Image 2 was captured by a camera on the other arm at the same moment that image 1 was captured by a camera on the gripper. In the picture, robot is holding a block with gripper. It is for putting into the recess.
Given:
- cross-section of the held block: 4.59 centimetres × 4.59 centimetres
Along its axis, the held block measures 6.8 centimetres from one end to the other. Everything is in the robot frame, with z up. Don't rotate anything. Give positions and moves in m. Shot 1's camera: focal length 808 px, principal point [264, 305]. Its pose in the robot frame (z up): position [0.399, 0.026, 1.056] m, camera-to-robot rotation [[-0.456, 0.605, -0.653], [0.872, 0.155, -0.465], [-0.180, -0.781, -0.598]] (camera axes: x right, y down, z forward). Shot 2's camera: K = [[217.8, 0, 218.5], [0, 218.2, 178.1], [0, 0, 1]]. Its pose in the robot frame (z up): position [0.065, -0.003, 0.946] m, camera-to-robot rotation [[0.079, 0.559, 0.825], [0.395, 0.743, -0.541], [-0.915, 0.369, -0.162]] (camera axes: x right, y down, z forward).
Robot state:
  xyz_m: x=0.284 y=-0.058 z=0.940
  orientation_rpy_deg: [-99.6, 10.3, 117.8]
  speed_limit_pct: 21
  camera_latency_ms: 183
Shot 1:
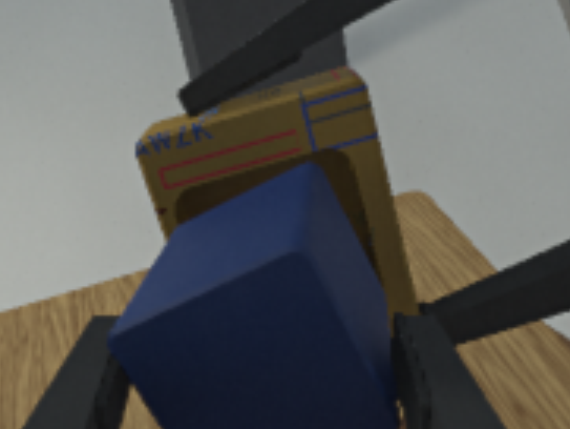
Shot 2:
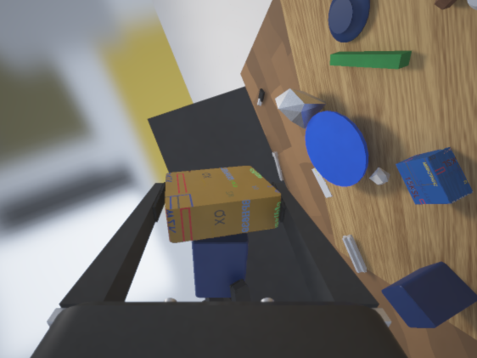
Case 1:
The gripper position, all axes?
x=0.284 y=-0.058 z=0.940

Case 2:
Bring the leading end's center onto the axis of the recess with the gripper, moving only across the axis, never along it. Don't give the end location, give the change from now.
x=0.000 y=0.001 z=-0.001

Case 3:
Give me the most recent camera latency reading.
183 ms
